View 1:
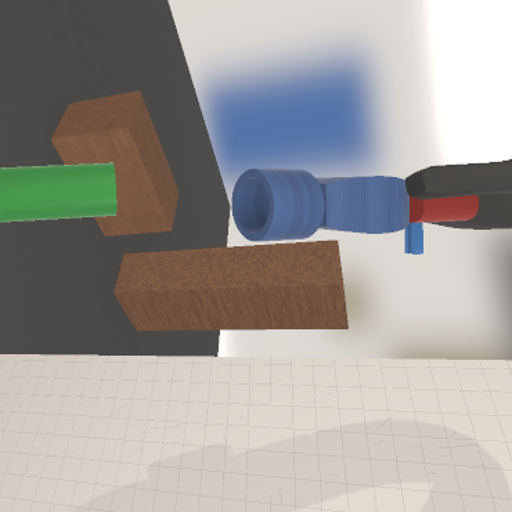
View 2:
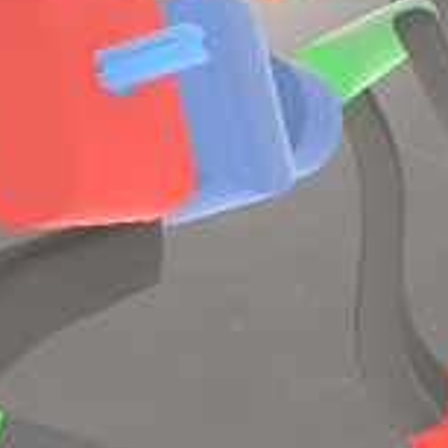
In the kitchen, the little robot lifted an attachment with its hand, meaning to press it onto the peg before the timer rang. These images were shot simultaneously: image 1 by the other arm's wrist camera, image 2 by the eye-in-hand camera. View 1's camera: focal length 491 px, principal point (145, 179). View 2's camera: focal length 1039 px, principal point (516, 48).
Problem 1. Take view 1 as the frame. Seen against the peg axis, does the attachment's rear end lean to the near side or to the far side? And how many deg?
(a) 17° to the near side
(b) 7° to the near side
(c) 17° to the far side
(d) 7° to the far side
c

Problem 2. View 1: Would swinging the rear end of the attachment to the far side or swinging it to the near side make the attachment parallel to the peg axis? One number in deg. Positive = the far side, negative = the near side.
-17

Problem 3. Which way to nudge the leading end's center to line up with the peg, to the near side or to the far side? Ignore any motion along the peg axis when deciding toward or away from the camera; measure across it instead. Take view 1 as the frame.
Far side

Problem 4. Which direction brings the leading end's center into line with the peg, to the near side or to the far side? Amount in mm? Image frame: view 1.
Far side, 1 mm
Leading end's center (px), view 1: (251, 205)
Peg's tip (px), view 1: (114, 189)
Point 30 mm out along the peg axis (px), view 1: (267, 181)
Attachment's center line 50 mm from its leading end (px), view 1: (428, 201)
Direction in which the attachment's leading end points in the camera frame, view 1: [-0.91, -0.01, -0.41]
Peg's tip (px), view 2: (319, 77)
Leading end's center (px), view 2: (287, 120)
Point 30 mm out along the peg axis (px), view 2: (236, 127)
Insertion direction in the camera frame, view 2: [0.14, -0.17, 0.98]
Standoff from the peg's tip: 26 mm
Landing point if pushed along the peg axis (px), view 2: (350, 78)
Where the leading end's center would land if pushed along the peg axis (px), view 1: (116, 212)

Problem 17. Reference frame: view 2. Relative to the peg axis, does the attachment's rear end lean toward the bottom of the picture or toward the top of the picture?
Up

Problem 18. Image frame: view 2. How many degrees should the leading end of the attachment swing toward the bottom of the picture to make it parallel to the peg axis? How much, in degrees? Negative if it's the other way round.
-17
